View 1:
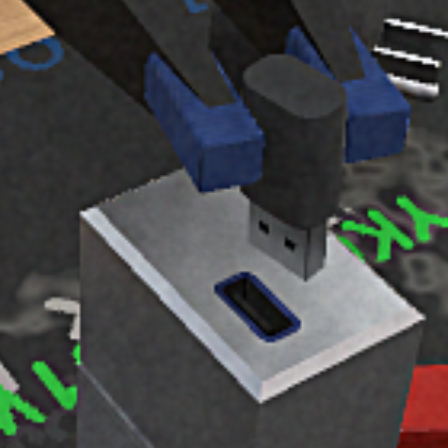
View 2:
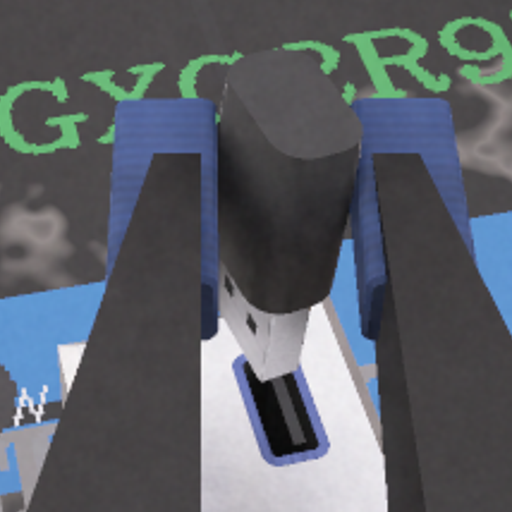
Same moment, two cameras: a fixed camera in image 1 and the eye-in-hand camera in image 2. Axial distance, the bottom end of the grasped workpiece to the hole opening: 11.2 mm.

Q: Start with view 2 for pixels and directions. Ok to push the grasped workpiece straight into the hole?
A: No. Swing the grasped workpiece's upper end 4° to the left, pivoting on its tip. Twist it 10° clockwise, as seen from its upper end. Move the grasped workpiece 3 mm to the right and 1 mm toward the viewer. Then push it straight in.

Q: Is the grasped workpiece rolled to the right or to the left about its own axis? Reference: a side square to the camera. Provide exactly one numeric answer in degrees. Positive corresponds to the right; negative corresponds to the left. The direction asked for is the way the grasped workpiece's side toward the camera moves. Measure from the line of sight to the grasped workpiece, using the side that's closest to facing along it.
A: 34

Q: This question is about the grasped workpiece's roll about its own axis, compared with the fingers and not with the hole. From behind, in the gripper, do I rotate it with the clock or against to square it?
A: with

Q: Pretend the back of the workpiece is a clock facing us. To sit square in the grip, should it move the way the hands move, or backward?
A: It should move the way the hands move, 25°.
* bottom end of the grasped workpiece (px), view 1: (285, 254)
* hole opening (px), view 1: (257, 306)
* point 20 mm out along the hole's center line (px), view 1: (267, 212)
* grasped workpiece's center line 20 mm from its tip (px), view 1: (290, 157)
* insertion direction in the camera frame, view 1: [0.00, 0.71, 0.71]
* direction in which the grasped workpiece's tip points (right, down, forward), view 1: [0.05, 0.68, 0.73]
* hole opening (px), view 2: (279, 404)
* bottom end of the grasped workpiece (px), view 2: (253, 333)
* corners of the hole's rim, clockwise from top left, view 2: (240, 362), (286, 353), (320, 448), (273, 458)
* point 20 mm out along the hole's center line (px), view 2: (291, 288)
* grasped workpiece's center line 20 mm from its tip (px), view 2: (276, 202)
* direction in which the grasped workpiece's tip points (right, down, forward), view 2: [-0.08, 0.73, 0.67]
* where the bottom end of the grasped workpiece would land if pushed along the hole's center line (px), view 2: (249, 396)
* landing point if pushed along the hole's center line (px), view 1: (279, 306)

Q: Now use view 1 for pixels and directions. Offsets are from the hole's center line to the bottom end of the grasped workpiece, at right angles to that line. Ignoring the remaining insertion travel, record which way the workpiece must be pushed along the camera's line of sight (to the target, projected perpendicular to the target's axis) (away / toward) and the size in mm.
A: Toward, 1 mm

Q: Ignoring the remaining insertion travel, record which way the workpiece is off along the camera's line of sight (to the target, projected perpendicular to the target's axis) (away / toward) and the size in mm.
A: Away, 1 mm
